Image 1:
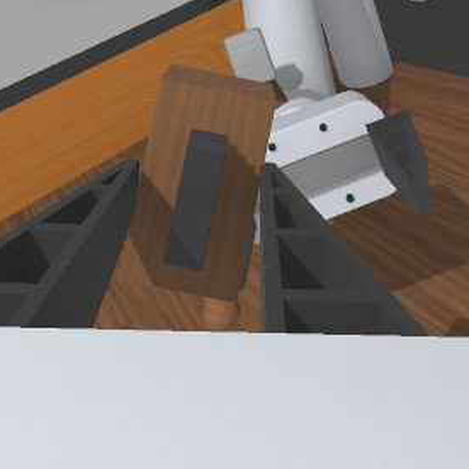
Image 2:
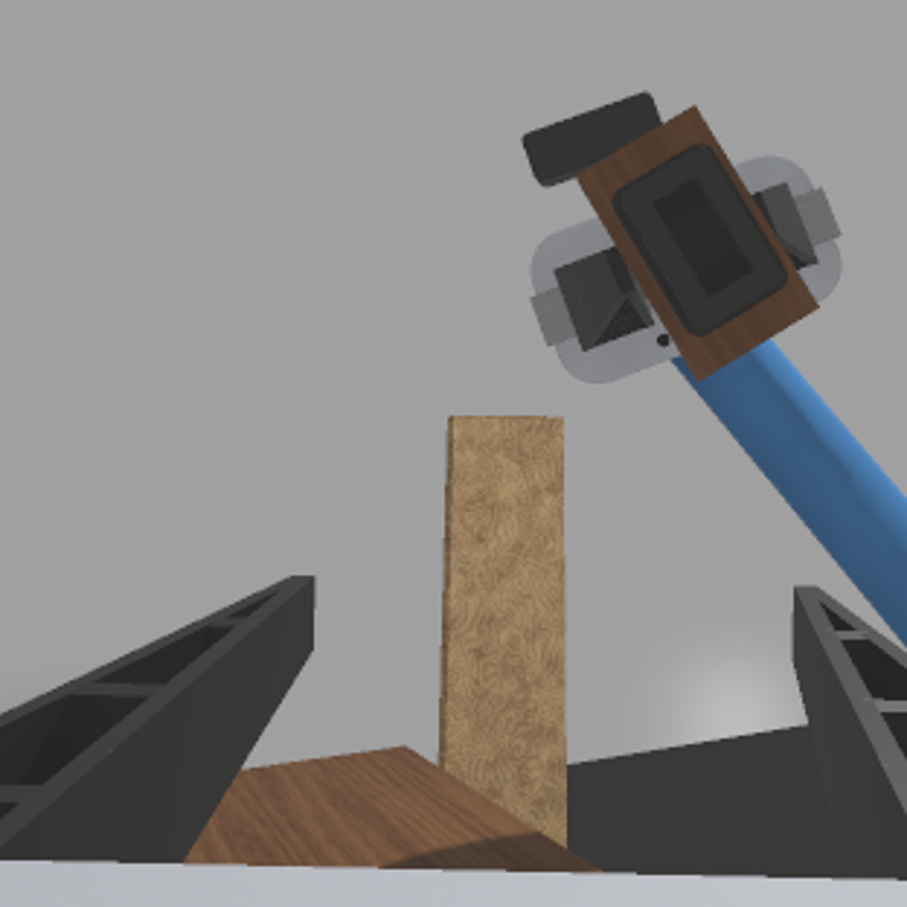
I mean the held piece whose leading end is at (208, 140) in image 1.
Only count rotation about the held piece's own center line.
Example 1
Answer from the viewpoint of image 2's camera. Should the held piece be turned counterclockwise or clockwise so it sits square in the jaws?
Clockwise
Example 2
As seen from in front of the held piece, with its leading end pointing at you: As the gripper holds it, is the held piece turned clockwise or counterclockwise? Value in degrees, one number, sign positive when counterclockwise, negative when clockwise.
10
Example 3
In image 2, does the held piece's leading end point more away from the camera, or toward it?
Toward
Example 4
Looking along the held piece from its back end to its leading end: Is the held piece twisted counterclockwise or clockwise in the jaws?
Clockwise
